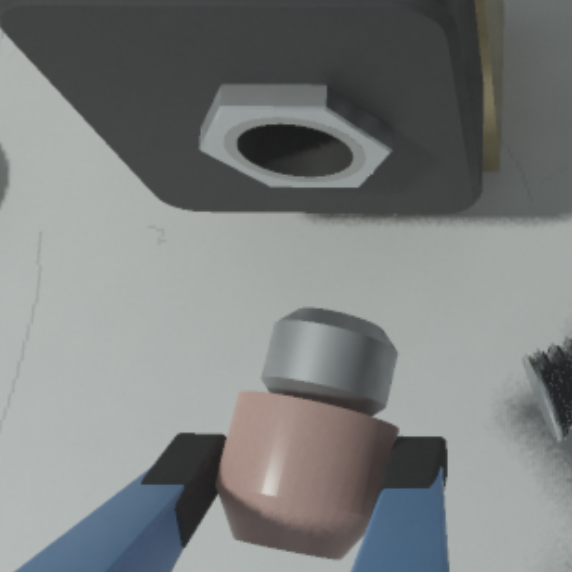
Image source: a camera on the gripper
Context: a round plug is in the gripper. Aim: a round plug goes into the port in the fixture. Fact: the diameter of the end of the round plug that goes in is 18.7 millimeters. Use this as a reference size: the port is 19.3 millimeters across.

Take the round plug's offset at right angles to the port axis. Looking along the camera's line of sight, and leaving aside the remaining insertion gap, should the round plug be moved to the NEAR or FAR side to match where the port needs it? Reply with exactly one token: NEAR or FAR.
FAR
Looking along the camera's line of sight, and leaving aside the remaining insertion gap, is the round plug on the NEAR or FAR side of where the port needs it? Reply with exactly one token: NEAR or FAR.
NEAR
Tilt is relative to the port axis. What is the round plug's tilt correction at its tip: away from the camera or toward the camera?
The tip needs 5° away from the camera.
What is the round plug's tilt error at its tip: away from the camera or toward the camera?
The tip is off by 5° toward the camera.
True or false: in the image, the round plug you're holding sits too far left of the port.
False
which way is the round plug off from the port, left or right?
right
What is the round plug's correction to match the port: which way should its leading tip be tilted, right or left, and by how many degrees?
Left, 10 degrees
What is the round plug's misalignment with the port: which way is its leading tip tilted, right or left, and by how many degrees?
Right, 10 degrees
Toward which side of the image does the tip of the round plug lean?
Right
